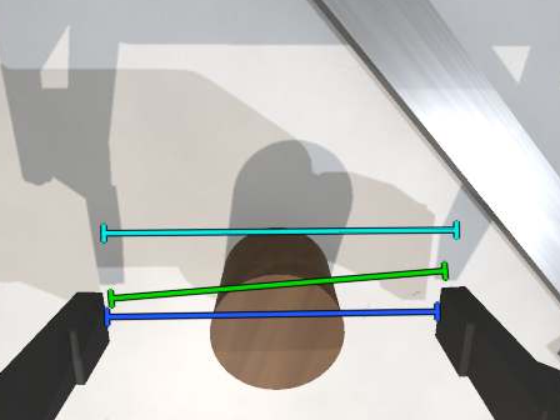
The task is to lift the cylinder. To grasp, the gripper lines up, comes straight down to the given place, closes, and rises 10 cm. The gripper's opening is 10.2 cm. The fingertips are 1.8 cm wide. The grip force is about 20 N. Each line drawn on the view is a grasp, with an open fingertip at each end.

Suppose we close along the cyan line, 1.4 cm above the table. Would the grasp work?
No
